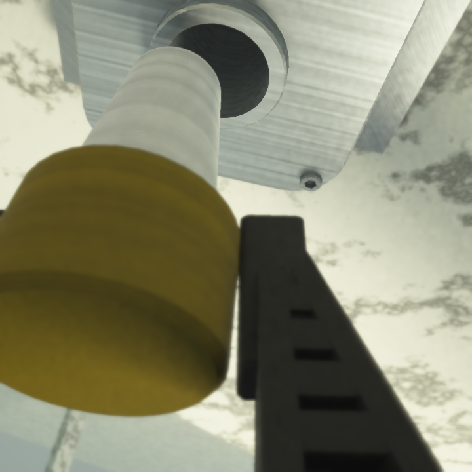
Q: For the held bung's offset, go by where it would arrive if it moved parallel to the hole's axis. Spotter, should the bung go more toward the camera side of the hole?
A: No
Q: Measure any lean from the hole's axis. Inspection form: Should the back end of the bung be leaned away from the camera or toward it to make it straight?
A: The back end should be leaned 5° away from the camera.
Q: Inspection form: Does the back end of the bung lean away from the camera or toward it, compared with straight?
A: The back end leans 5° toward the camera.
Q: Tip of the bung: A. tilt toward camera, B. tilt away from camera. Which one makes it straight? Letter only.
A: A
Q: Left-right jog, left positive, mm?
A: -5 mm
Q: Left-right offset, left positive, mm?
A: 5 mm
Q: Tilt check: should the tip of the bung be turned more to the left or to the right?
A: right
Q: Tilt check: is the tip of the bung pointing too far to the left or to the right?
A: left
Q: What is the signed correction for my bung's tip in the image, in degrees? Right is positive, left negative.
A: 2°
